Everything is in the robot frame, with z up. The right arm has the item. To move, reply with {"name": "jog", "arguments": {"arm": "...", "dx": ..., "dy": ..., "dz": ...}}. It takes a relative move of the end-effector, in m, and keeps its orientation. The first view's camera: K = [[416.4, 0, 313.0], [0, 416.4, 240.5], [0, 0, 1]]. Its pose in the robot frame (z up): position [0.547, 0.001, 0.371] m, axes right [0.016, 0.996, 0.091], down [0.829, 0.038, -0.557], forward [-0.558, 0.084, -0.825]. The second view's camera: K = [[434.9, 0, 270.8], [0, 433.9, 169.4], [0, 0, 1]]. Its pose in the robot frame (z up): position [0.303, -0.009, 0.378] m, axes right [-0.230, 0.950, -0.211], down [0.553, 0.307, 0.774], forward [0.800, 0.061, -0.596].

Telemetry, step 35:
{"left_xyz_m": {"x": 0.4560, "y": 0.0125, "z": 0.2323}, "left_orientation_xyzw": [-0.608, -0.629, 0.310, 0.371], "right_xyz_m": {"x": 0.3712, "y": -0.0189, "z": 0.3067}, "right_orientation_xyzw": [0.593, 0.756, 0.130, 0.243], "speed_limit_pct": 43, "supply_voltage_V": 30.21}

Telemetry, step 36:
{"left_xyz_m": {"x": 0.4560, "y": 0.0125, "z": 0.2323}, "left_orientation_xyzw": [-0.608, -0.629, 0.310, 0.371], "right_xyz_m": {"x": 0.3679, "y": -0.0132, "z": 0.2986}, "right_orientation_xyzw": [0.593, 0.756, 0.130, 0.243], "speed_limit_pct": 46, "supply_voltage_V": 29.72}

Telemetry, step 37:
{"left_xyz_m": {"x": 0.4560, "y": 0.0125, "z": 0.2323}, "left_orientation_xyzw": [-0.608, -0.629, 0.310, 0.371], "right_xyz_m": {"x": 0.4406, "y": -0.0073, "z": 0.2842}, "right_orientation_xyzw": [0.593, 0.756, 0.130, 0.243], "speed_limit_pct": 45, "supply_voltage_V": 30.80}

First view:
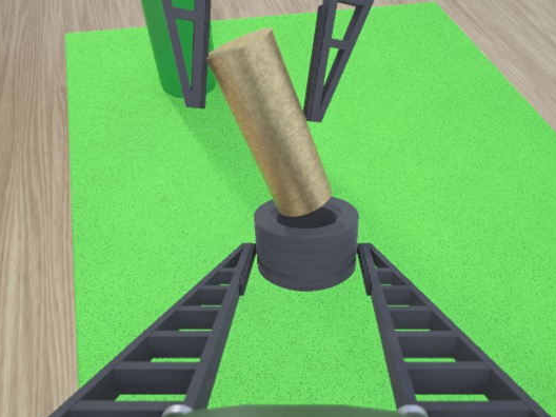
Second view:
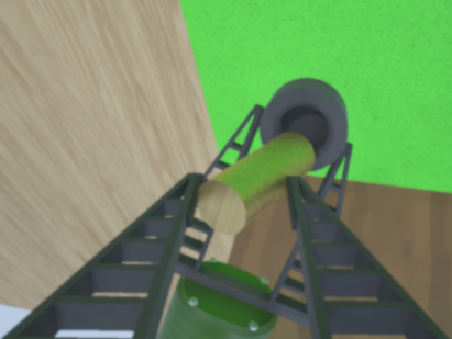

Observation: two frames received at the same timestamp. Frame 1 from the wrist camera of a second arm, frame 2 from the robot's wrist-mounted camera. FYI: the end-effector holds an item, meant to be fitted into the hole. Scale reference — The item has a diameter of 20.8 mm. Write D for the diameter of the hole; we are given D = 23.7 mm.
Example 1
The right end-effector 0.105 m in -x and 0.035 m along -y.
{"name": "jog", "arguments": {"arm": "right", "dx": -0.1050, "dy": -0.0350, "dz": 0.0000}}
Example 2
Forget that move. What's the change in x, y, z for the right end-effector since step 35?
{"x": 0.0694, "y": 0.0116, "z": -0.0225}
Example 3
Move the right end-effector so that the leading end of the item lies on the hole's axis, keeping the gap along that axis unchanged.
{"name": "jog", "arguments": {"arm": "right", "dx": -0.0071, "dy": 0.0009, "dz": -0.0037}}
